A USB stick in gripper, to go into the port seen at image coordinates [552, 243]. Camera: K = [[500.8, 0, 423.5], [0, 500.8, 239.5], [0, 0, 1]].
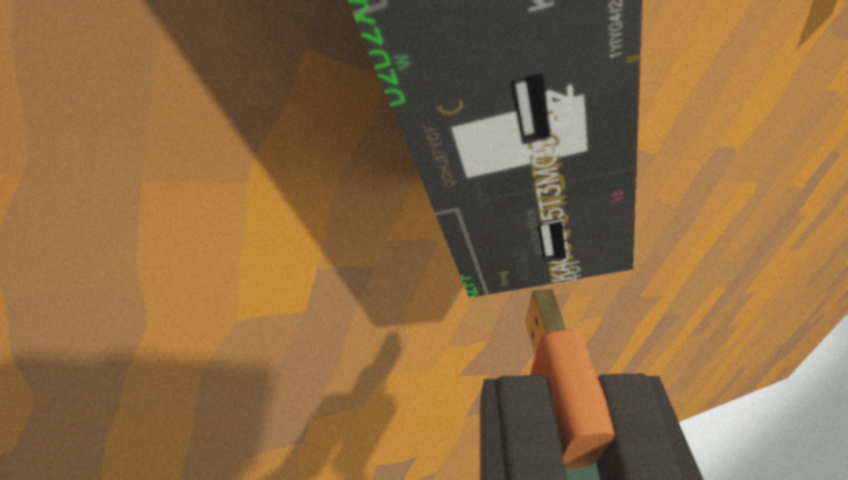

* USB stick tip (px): [538, 305]
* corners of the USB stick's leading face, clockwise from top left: [532, 289], [553, 287], [543, 319], [524, 321]
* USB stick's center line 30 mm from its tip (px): [581, 442]
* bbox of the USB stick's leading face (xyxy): [524, 287, 553, 321]
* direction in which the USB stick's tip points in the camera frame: [-0.10, -0.73, 0.67]
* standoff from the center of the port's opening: 4.7 mm
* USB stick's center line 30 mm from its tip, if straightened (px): [565, 445]
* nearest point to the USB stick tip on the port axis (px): [556, 261]
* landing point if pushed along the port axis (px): [534, 287]
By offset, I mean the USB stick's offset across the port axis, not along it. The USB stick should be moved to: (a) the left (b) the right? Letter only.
b
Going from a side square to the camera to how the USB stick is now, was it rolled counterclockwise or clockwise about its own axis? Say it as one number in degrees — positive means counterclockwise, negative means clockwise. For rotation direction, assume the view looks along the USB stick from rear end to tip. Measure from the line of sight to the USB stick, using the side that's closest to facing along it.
-18.4
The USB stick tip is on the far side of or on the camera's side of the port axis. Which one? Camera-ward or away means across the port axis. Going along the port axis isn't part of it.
far side
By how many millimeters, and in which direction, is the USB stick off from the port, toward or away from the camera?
14.5 mm away from the camera
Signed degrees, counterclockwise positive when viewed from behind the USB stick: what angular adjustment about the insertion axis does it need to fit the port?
+15.8
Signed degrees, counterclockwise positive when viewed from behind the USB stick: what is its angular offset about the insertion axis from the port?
-15.8
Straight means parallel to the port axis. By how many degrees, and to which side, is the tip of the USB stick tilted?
5.5° to the left
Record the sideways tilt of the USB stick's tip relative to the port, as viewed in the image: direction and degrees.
Left, 5.5°
